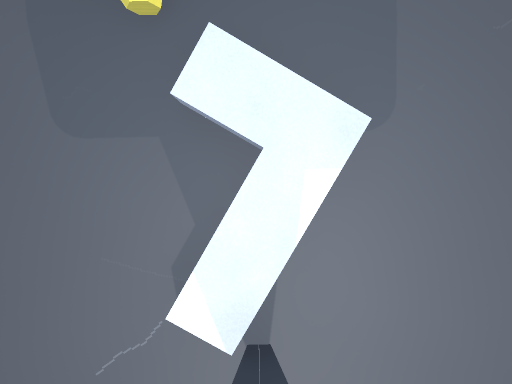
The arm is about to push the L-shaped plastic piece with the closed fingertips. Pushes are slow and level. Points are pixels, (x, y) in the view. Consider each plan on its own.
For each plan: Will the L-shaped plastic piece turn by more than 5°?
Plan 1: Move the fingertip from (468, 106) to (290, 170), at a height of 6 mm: Yes
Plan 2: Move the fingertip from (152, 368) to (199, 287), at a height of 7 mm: No
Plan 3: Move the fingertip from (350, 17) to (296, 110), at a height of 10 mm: No
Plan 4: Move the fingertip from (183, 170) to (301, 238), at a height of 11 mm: Yes
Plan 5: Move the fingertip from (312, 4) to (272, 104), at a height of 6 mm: No
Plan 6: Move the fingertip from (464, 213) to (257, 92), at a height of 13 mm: Yes
